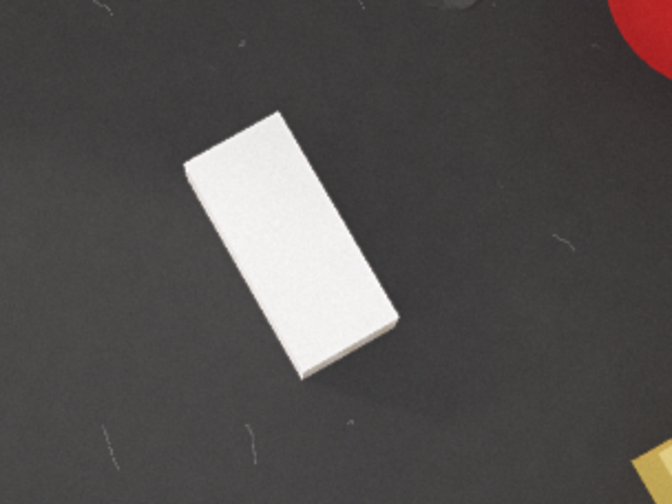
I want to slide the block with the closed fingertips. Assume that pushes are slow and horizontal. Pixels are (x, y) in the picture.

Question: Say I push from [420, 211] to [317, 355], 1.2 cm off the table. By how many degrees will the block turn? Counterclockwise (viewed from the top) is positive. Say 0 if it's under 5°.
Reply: -38
